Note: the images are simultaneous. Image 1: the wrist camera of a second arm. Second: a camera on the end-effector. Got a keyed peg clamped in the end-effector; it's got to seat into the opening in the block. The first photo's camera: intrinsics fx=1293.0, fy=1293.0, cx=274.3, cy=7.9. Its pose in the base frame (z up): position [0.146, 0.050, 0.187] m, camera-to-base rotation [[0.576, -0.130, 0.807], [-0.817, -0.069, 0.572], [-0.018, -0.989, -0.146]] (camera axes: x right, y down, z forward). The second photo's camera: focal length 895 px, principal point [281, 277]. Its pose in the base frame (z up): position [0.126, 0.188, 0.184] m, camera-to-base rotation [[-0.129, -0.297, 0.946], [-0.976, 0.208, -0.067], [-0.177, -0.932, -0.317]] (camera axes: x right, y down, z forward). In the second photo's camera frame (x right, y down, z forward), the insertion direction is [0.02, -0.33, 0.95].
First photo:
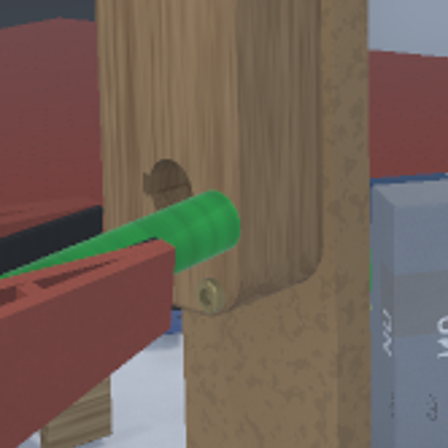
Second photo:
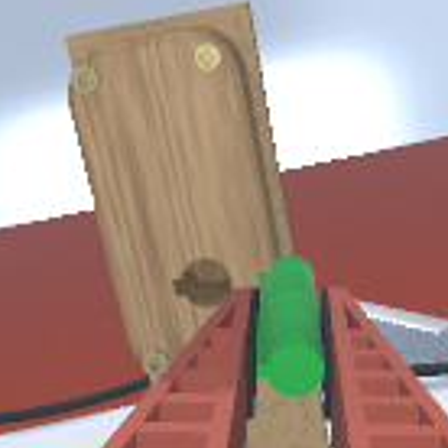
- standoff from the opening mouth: 6.4 mm
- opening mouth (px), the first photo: [170, 191]
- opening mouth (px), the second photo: [206, 283]
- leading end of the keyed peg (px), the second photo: [290, 278]
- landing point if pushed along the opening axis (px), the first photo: [246, 210]
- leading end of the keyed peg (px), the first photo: [218, 220]
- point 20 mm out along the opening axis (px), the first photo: [78, 217]

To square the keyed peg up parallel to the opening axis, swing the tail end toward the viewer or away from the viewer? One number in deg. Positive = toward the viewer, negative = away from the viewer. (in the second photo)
+4

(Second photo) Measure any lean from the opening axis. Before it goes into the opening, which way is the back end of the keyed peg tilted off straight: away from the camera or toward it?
The back end is tilted 4° away from the camera.
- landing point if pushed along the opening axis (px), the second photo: [290, 268]
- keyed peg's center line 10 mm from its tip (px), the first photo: [172, 239]

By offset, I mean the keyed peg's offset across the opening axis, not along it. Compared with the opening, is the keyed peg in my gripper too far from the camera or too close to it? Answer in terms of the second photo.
It's too close to the camera.

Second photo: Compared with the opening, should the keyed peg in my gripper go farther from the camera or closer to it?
It should go farther from the camera.
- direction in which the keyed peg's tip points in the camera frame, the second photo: [-0.01, -0.39, 0.92]

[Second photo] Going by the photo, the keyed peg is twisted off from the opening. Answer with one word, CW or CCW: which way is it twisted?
CW
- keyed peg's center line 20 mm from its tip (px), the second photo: [292, 319]

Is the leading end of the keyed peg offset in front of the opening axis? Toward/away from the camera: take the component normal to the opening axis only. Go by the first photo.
yes
